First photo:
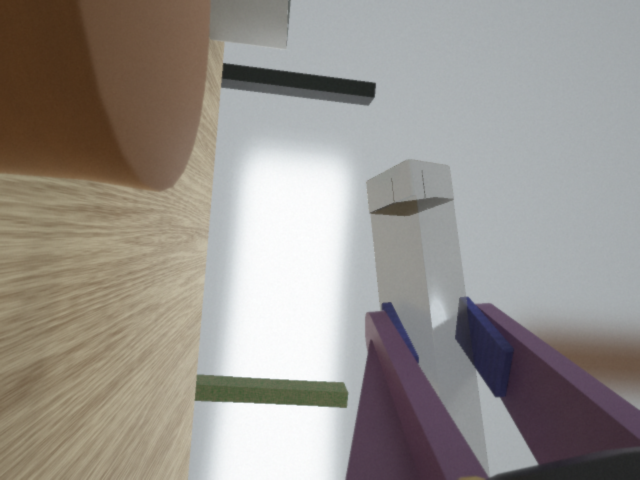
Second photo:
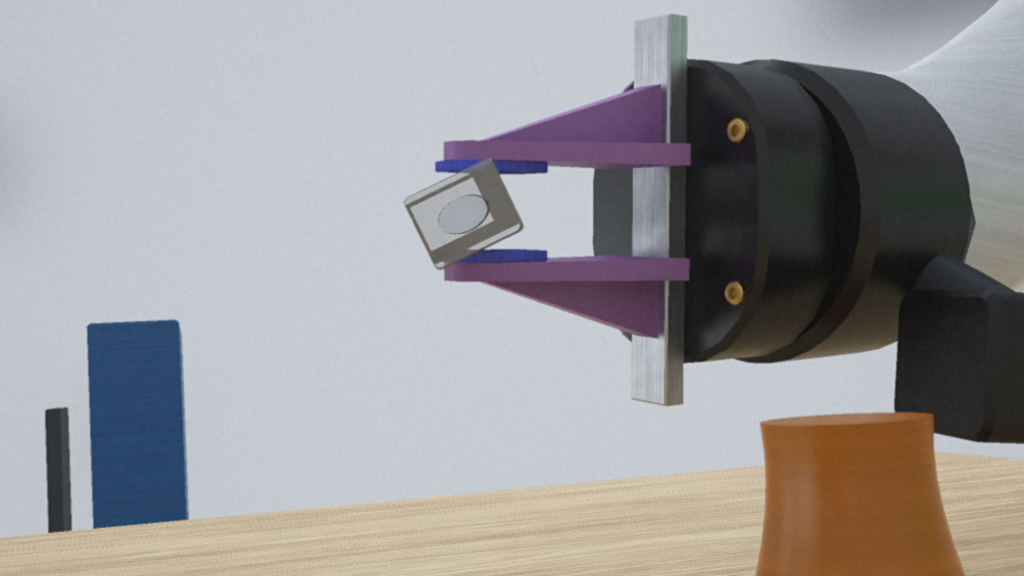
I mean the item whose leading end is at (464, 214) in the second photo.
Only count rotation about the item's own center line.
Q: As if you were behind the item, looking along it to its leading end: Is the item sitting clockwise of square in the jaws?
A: Yes

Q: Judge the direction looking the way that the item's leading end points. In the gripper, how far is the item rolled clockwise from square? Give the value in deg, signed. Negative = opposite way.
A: 26

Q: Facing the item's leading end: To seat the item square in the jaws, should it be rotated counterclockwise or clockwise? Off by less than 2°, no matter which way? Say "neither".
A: Clockwise

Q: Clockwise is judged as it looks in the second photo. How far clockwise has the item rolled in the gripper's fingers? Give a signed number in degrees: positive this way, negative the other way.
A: -26
